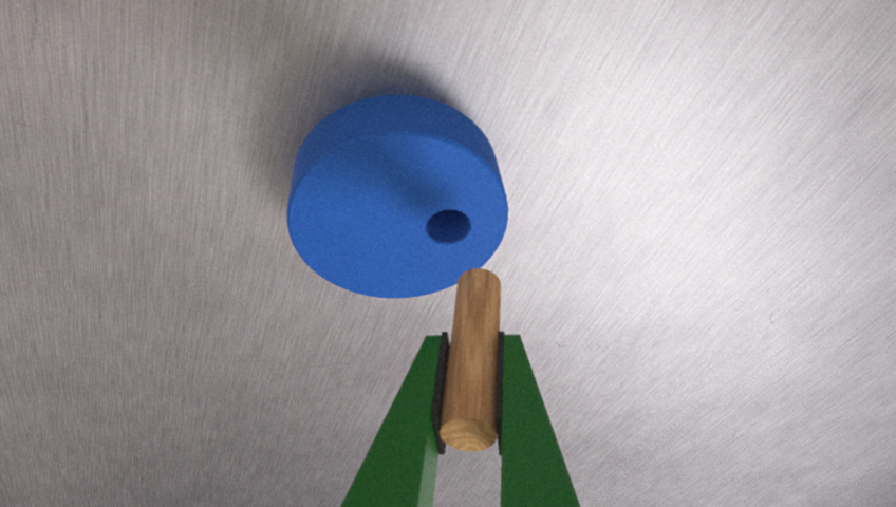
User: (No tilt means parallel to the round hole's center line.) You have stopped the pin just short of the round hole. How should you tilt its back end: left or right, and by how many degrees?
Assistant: Right, 10°
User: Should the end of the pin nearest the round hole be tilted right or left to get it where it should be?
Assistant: left
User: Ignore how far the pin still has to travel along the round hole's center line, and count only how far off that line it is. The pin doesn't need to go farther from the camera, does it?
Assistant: No, it doesn't.
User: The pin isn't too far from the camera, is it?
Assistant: Yes, it is.
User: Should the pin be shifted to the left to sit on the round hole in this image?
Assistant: Yes
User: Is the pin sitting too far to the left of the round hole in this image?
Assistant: No
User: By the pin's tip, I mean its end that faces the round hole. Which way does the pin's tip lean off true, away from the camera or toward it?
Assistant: Away
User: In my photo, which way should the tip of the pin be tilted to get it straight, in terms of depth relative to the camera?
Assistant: Toward the camera
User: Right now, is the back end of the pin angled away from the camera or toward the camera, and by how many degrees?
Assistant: Toward the camera, 7 degrees
